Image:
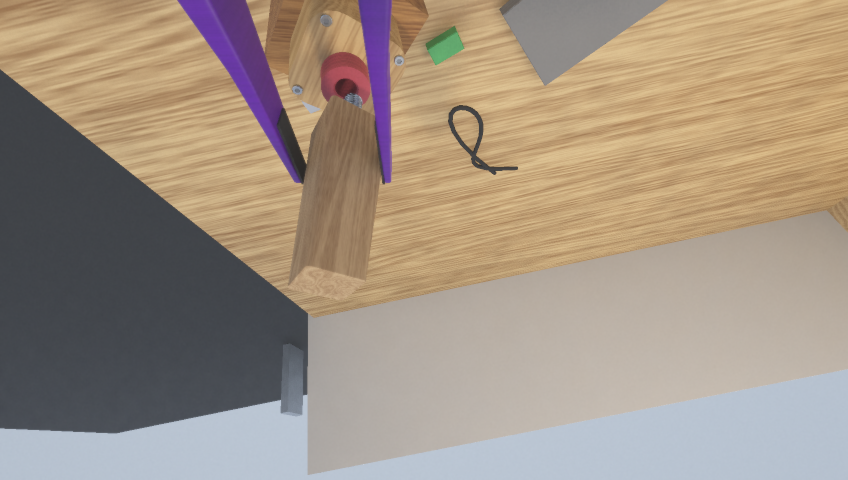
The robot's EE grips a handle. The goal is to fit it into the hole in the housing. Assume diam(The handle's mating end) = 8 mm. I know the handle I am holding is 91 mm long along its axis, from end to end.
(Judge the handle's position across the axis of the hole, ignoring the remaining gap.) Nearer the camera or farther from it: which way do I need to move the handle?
Nearer the camera.
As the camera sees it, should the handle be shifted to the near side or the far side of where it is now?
the near side
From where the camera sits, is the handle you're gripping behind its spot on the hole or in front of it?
Behind
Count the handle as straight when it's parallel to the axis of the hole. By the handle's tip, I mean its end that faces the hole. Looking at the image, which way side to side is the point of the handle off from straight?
Right
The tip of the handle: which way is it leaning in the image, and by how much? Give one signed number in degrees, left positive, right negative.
-9°
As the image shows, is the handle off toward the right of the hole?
Yes
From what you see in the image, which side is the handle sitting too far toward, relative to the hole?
The right
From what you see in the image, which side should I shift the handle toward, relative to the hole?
The left
